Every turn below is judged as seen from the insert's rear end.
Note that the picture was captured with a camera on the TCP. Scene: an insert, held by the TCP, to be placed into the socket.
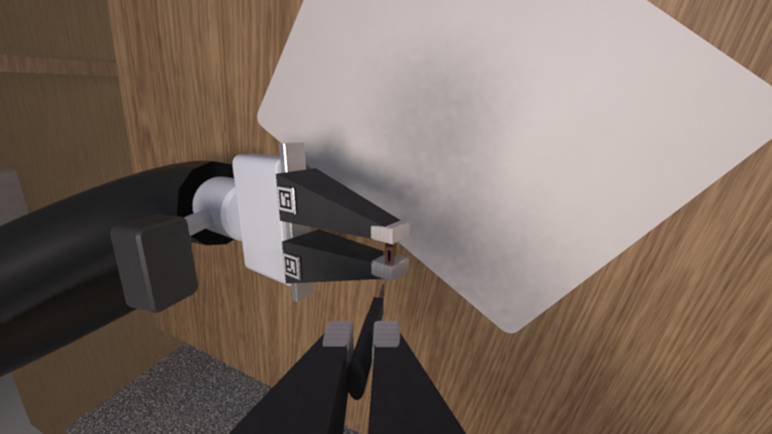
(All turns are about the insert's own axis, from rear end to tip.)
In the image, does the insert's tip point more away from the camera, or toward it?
away
